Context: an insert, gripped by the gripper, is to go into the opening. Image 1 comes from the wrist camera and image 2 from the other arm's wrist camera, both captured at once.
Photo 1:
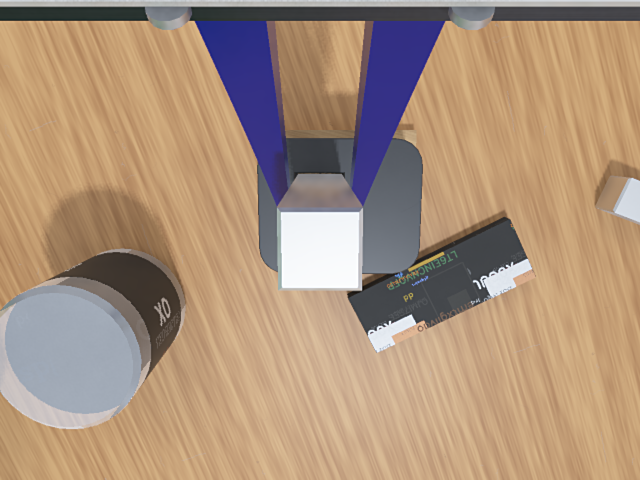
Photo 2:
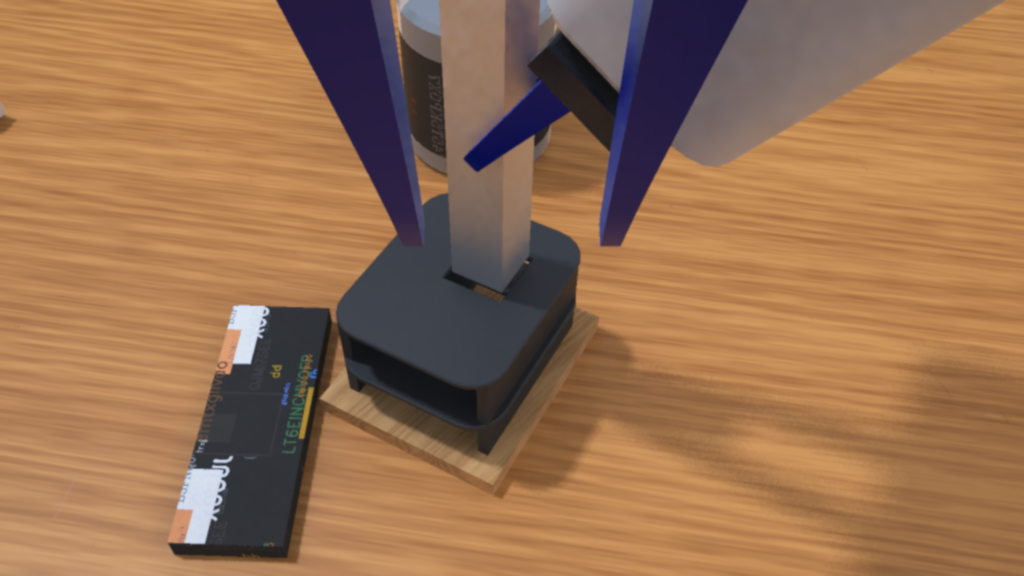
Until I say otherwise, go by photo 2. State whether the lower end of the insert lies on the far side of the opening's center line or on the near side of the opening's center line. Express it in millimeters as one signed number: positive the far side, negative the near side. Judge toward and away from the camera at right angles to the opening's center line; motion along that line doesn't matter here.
-0.6

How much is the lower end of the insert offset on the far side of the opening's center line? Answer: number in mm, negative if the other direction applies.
-0.6

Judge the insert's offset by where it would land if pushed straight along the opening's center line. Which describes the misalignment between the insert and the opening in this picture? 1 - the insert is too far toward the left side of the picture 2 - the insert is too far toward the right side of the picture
2

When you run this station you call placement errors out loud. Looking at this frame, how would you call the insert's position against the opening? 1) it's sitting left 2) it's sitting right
2

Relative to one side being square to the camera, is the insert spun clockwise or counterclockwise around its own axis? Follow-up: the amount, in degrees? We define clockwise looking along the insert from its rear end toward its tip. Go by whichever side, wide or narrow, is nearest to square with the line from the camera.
30° clockwise
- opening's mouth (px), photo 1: (319, 197)
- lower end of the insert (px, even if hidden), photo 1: (320, 195)
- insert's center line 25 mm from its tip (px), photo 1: (320, 204)
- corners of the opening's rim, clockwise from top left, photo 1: (295, 173), (343, 173), (343, 220), (295, 220)
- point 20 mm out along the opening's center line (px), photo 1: (319, 204)
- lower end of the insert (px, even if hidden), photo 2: (490, 265)
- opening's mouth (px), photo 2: (487, 268)
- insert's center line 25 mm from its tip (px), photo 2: (490, 195)
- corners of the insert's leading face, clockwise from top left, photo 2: (481, 240), (524, 258), (500, 291), (456, 272)
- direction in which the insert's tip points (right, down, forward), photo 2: [-0.02, 0.65, 0.76]
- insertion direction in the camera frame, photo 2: [-0.02, 0.65, 0.76]
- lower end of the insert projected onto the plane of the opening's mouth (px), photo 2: (490, 269)
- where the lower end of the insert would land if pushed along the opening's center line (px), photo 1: (320, 194)
